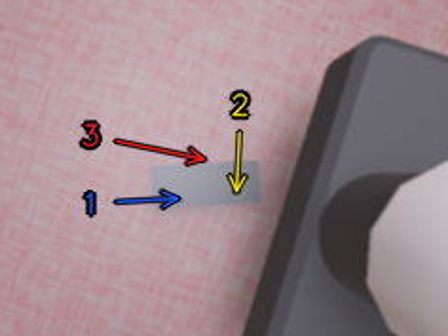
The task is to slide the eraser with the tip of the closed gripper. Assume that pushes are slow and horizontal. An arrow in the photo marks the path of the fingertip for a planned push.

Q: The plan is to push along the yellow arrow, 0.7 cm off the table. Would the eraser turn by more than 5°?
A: Yes
